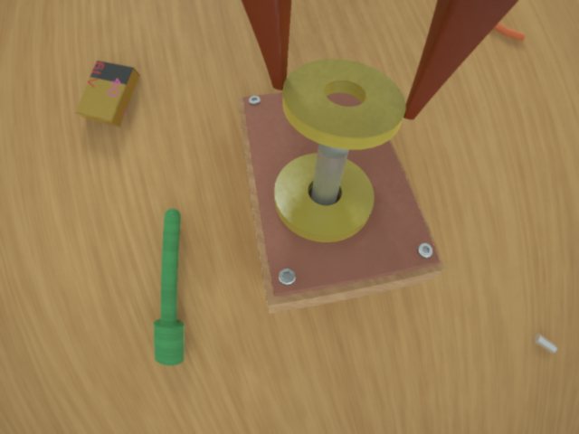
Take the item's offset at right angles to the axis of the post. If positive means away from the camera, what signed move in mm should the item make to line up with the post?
-10 mm
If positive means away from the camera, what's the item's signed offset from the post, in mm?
+10 mm
